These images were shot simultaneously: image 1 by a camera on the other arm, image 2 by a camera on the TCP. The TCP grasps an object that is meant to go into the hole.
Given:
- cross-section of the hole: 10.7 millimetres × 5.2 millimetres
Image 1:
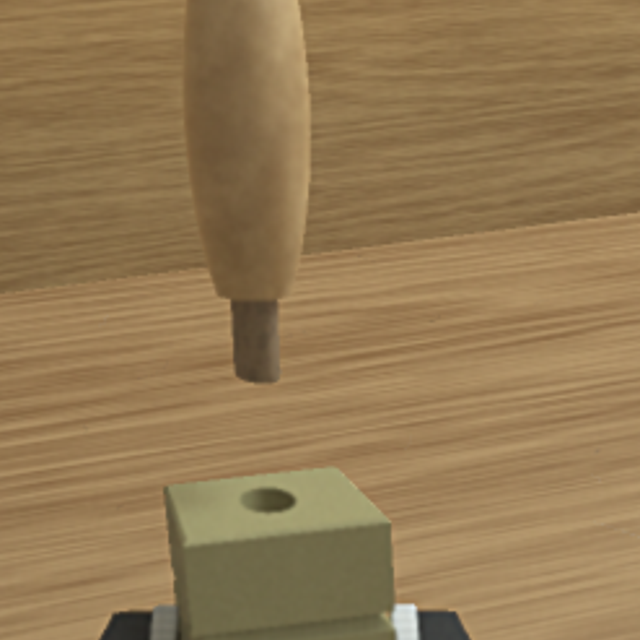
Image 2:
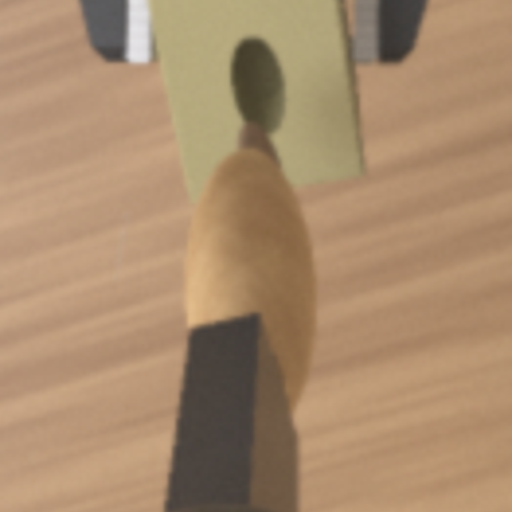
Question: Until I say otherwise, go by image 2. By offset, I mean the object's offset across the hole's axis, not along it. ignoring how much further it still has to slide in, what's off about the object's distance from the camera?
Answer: it's too far

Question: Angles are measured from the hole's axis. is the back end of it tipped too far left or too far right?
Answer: left

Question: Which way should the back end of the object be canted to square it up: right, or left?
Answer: It should be canted right.

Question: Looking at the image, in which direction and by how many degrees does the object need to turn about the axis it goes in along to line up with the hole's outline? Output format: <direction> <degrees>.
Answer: clockwise 5

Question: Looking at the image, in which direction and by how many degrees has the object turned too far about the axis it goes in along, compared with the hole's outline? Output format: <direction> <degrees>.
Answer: counterclockwise 5

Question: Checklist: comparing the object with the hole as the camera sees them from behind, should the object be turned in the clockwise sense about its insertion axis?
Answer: Yes

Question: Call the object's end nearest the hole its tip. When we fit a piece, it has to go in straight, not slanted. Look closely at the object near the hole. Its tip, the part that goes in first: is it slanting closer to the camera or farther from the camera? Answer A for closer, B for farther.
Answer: B
